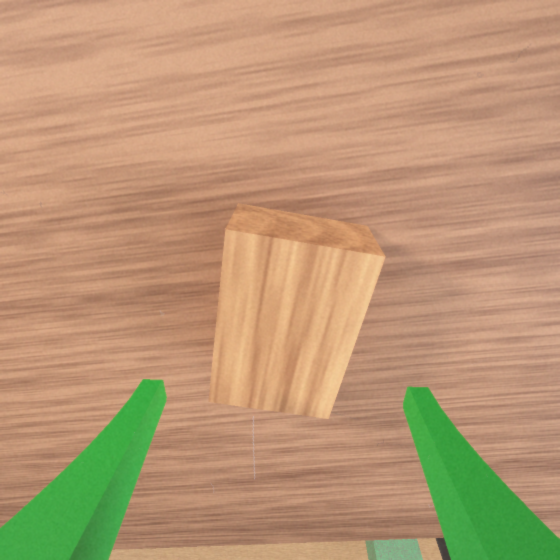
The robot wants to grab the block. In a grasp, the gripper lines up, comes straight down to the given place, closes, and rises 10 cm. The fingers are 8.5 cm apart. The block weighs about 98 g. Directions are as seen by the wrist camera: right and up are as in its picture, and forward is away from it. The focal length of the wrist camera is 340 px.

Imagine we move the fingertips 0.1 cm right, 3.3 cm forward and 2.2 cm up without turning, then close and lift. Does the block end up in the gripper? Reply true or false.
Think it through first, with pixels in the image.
Open fingertips: [192, 316] and [380, 320]
Their height above the table: 1.8 cm
Way in: clear.
The fingers overlap it by 1.5 cm from their tips.
Width at the pads: 6.0 cm
Once gripped, the pads press on it about 10° from head-on.
Weight: about 98 g
Center of mass: [285, 316], 0.0 cm horizontally from the middle of where it's gripped
The pads can hold that.
Answer: true

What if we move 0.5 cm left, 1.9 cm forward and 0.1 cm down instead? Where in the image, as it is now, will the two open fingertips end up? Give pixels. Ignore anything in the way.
[167, 376] and [375, 382]

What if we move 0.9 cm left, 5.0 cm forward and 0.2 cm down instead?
[180, 361] and [350, 365]

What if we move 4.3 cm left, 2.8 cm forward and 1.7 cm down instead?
[88, 407] and [282, 413]

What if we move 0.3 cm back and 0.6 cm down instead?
[162, 408] and [407, 416]
